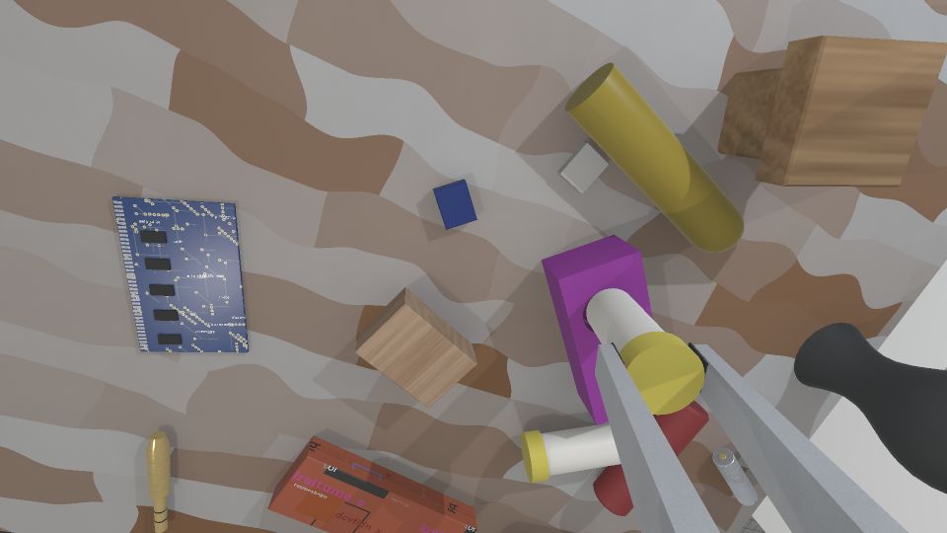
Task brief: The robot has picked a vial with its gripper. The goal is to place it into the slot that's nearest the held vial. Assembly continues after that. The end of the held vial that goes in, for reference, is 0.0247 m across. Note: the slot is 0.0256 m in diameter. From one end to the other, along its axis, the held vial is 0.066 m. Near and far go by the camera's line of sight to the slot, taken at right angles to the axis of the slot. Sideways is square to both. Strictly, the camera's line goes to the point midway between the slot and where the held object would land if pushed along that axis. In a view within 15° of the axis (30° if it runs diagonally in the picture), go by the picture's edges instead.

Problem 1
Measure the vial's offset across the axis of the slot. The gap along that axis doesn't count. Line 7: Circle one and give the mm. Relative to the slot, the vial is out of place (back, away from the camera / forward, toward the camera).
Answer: Forward, toward the camera, 1.8 mm
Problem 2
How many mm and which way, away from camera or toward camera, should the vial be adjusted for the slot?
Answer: 1.8 mm away from the camera.
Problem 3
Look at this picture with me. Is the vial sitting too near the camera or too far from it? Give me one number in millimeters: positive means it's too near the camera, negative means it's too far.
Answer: +1.8 mm
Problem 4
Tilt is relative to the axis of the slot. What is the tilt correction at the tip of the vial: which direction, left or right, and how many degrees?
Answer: Left, 3°
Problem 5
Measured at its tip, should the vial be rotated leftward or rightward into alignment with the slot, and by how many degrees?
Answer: Leftward, 3°
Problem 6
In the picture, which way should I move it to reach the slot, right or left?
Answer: left
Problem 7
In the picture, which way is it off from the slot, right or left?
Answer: right
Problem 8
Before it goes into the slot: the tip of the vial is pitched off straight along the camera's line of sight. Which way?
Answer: Away from the lens
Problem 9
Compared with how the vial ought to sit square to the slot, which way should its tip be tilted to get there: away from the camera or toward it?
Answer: Toward it
